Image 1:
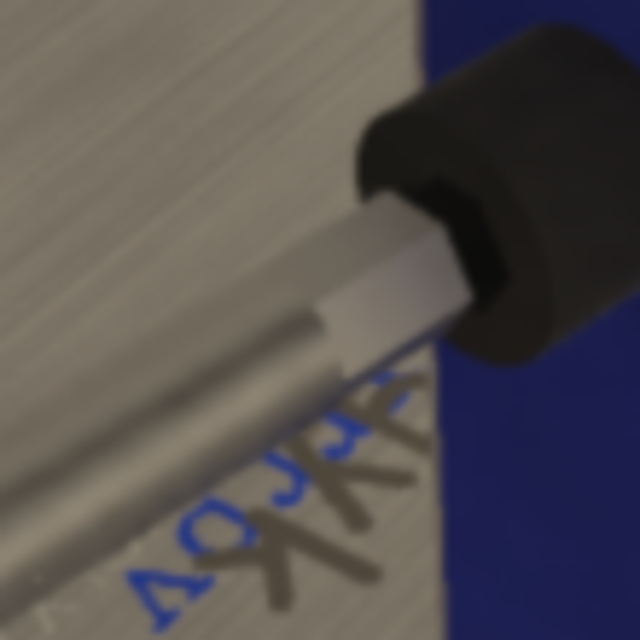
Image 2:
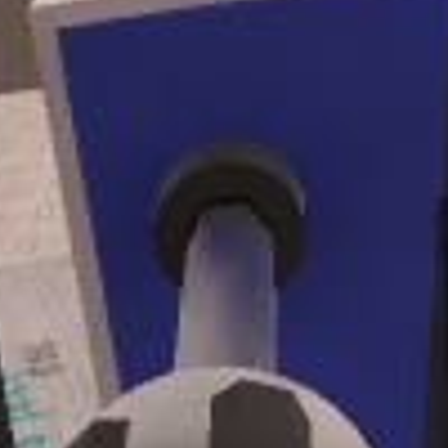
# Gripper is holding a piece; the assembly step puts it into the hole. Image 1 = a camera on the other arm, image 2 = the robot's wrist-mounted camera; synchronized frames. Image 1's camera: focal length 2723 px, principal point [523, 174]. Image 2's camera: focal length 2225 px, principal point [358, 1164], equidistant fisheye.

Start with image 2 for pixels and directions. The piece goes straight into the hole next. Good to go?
Yes. It's lined up and straight, so slide it straight in.
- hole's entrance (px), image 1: [451, 239]
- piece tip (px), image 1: [423, 257]
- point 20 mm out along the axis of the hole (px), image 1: [178, 409]
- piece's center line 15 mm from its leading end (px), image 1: [219, 385]
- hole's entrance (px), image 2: [229, 235]
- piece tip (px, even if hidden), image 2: [230, 239]
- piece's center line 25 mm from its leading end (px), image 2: [228, 299]
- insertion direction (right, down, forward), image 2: [-0.04, -0.61, 0.79]
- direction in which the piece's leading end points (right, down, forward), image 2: [-0.04, -0.61, 0.79]
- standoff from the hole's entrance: 2 mm
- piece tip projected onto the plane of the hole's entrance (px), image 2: [230, 234]
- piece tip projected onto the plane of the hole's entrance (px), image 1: [452, 239]
